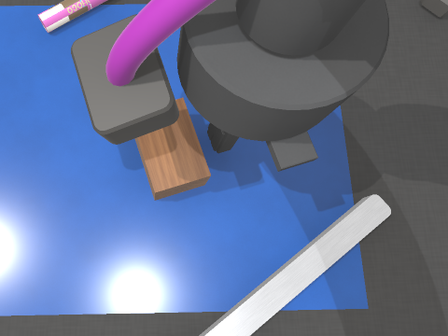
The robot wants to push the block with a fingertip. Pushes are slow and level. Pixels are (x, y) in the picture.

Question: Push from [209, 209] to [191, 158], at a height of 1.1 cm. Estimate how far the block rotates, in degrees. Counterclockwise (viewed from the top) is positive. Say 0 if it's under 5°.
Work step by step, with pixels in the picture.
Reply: In the picture, it goes mostly up.
The center of mass is at [168, 150].
The push's line passes right of the center of mass.
Pushing up, right of the center of mass, turns it counterclockwise.
Answer: 21
